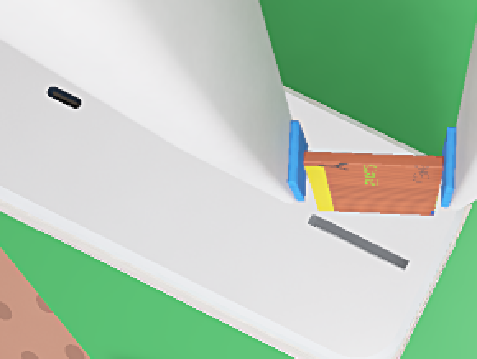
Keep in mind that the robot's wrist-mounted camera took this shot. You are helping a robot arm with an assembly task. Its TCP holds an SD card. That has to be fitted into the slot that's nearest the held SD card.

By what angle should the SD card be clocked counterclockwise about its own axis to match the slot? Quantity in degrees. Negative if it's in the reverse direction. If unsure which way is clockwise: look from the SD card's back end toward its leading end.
-24
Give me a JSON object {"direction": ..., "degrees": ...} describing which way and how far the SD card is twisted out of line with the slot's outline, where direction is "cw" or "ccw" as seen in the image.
{"direction": "ccw", "degrees": 24}
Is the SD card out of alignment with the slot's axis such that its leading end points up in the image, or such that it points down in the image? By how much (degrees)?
1 degree down
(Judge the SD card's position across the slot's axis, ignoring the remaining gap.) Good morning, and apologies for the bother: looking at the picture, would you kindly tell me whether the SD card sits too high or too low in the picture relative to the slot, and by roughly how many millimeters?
Too high, by 3.5 mm
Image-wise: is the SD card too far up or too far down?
Too far up
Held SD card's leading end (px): x=376, y=208
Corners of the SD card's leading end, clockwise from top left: x=318, y=201, x=434, y=206, x=434, y=216, x=318, y=211
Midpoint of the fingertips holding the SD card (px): x=374, y=176
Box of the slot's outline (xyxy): [307, 213, 409, 271]
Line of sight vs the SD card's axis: 15 degrees
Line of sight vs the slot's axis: 12 degrees
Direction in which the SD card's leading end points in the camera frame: [0.00, 0.15, 0.99]
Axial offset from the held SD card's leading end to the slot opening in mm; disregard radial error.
Unclear when looking along the axis: roughly 2 to 23 mm. A look from the side would help.
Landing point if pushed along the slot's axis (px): x=376, y=227
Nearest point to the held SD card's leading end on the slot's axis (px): x=356, y=225
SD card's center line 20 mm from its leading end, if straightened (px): x=376, y=182
